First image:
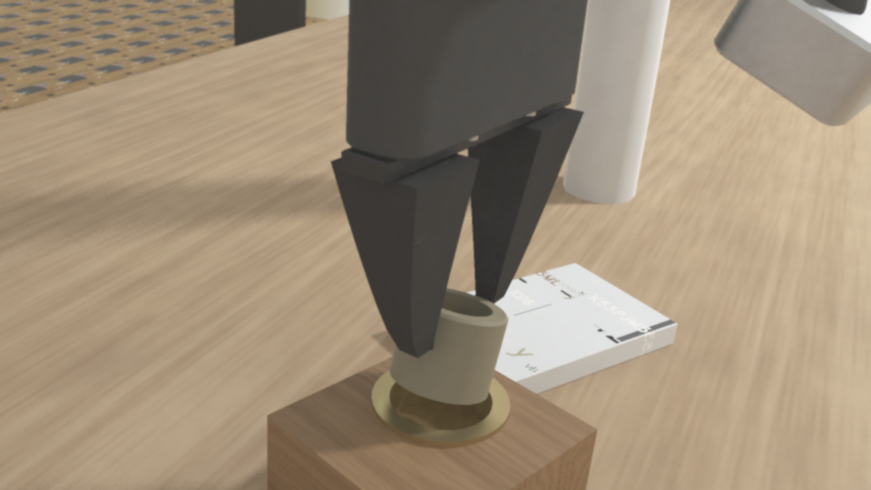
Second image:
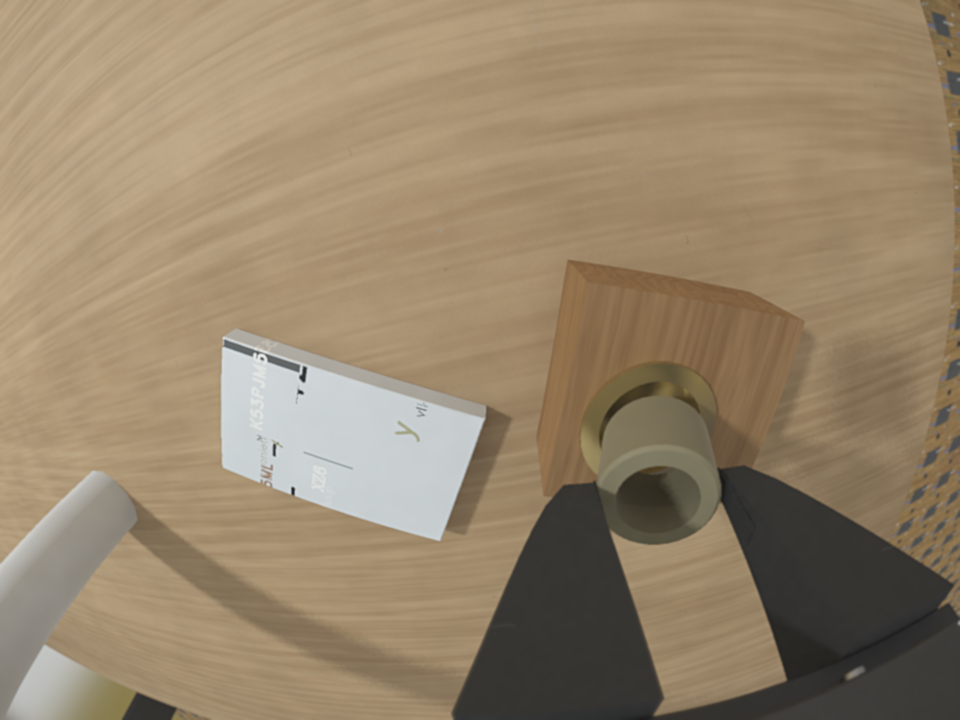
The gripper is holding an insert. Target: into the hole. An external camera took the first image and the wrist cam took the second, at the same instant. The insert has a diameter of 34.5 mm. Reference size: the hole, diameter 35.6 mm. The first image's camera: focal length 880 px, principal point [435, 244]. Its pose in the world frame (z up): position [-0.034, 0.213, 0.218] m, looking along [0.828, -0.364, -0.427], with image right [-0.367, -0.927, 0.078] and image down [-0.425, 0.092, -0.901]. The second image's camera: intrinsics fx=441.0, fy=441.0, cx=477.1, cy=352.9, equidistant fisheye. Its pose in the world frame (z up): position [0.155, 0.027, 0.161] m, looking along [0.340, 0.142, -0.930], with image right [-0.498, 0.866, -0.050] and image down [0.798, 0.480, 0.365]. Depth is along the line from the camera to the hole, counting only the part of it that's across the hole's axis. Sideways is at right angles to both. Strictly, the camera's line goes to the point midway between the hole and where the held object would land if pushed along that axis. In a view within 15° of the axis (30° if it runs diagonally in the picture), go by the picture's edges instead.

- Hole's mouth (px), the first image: [441, 398]
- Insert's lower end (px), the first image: [438, 381]
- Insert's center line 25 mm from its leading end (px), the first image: [456, 313]
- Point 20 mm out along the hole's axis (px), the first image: [445, 348]
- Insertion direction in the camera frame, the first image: [-0.08, 0.90, 0.43]
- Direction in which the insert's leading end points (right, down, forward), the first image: [-0.24, 0.95, 0.21]
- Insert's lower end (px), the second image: [655, 444]
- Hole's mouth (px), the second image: [651, 430]
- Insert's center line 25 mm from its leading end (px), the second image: [657, 493]
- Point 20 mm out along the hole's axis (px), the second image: [670, 466]
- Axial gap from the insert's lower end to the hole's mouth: 0.0060 m
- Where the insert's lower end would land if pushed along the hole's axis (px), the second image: [650, 434]
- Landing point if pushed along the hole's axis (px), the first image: [437, 396]
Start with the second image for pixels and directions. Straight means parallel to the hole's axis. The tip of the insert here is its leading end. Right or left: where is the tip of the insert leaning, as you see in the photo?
right
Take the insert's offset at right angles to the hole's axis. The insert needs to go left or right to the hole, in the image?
Right
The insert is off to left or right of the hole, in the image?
Left
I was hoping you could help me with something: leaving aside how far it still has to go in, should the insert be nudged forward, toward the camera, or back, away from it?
forward
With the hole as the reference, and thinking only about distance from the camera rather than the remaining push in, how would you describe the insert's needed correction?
Closer to the camera
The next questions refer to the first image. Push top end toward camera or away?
toward
